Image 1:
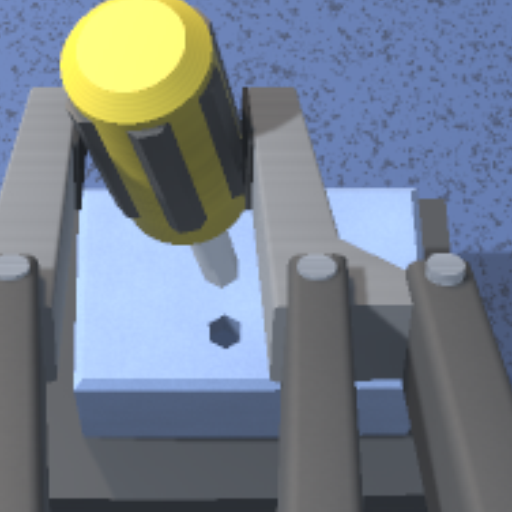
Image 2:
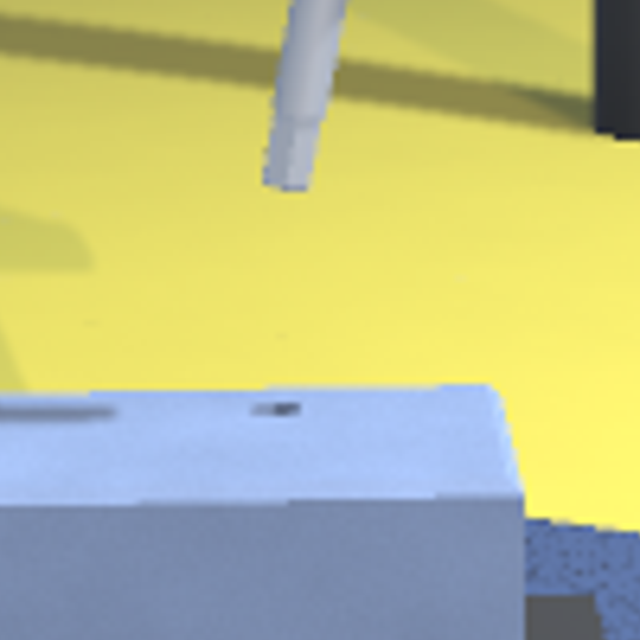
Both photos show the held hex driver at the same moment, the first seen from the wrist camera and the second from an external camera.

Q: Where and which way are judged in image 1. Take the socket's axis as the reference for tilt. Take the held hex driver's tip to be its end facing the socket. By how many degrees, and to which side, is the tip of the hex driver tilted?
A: 11° to the right
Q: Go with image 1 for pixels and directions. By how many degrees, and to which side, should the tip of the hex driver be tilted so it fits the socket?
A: 11° to the left
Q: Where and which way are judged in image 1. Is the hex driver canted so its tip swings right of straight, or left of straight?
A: Right
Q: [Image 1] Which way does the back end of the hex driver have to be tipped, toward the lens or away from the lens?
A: Away from the lens
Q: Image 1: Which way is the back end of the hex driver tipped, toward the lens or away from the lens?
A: Toward the lens
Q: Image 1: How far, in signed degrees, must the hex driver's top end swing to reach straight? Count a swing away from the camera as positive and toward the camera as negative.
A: +2°
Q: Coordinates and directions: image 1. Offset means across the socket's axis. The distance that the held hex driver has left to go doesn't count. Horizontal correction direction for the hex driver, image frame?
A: right
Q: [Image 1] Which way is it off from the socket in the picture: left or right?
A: Left
